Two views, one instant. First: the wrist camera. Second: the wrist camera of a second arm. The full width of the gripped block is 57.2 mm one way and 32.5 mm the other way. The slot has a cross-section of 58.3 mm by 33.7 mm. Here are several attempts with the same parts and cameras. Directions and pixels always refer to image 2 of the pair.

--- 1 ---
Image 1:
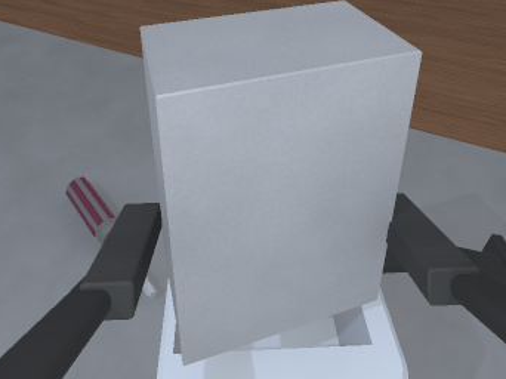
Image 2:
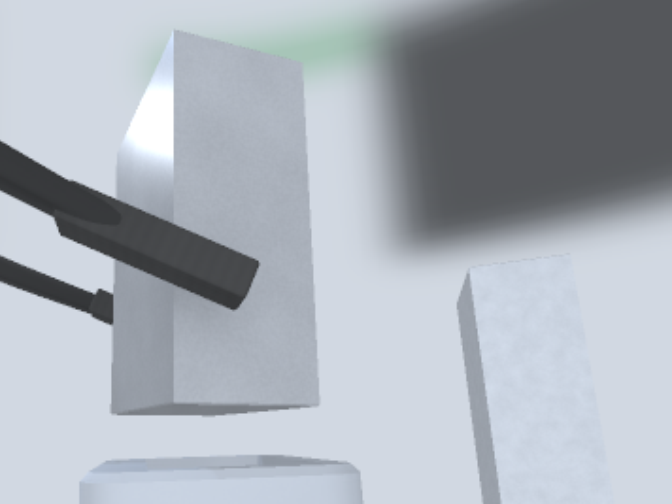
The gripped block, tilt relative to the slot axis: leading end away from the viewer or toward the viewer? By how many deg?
Away, 0.2°
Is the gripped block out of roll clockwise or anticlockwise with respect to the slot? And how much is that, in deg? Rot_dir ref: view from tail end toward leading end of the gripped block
Anticlockwise, 15.0°

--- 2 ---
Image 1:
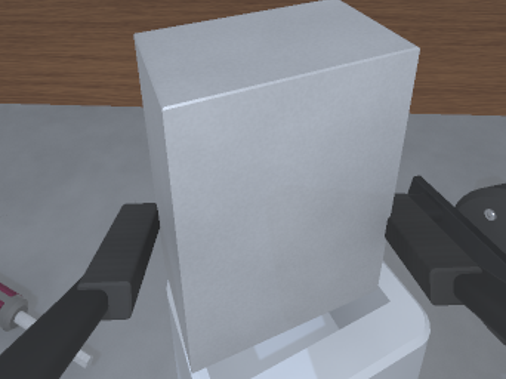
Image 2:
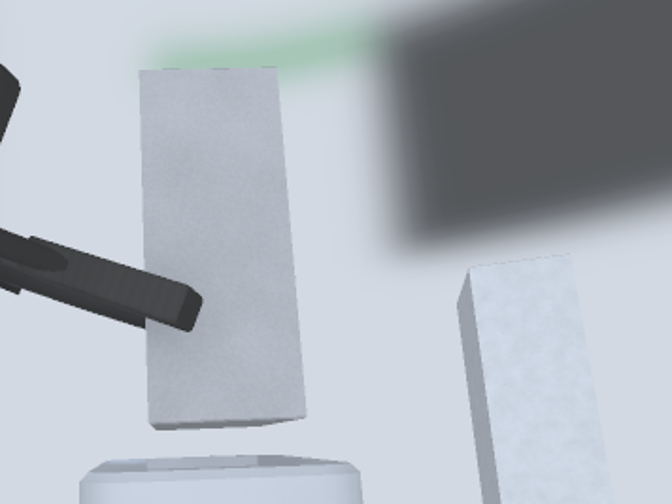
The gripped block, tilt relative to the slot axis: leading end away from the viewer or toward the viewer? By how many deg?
Toward, 0.4°
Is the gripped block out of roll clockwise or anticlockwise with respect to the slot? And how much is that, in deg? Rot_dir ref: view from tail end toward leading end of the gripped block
Clockwise, 3.1°

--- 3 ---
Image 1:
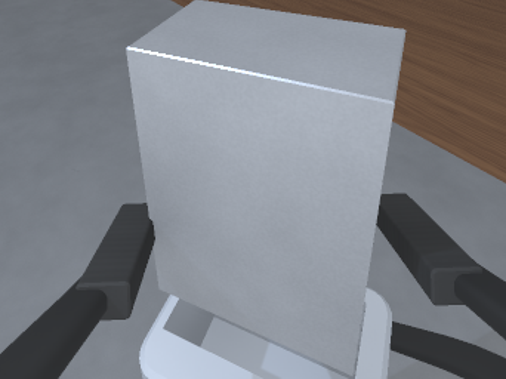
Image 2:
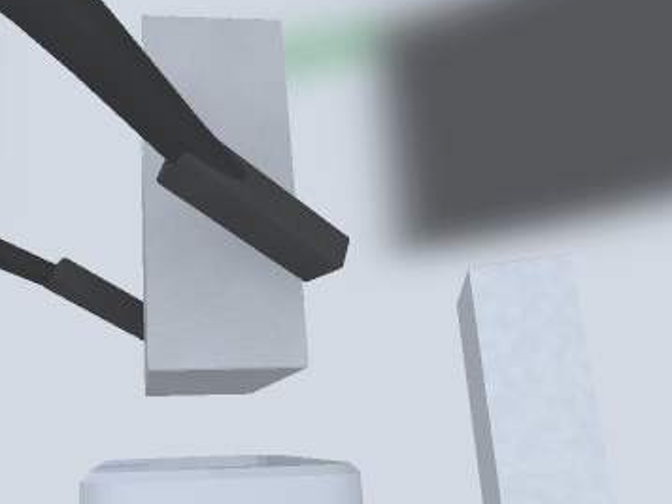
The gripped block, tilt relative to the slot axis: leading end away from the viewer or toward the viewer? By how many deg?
Toward, 0.6°
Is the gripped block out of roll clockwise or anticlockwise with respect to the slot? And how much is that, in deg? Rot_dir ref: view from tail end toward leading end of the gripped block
0.0°

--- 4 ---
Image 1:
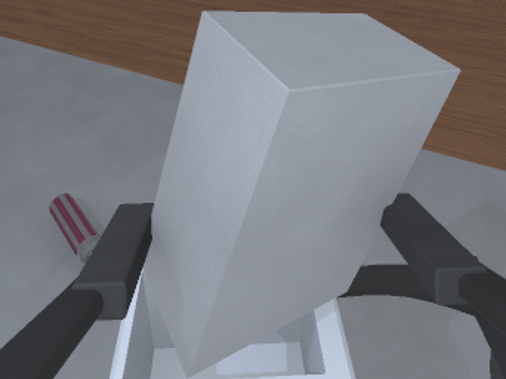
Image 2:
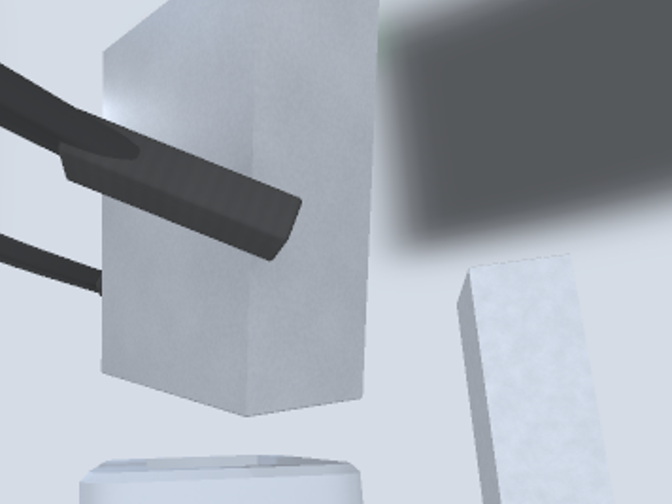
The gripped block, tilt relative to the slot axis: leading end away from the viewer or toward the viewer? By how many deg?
Away, 15.5°
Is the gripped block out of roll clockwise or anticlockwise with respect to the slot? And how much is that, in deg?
Anticlockwise, 30.1°
